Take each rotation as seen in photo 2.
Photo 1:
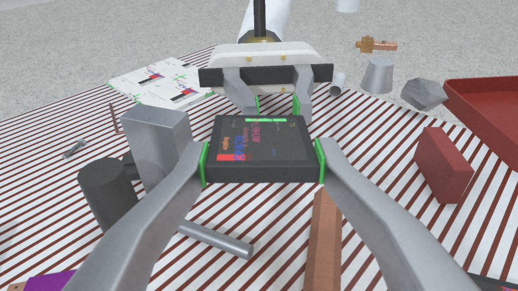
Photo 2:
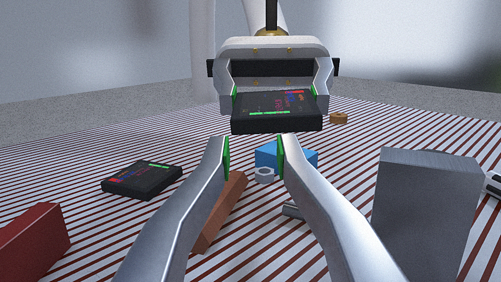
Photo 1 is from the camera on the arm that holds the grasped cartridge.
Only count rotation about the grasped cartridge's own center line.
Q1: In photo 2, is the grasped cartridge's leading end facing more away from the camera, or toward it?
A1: toward

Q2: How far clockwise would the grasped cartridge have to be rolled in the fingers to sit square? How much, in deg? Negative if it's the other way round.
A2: 3
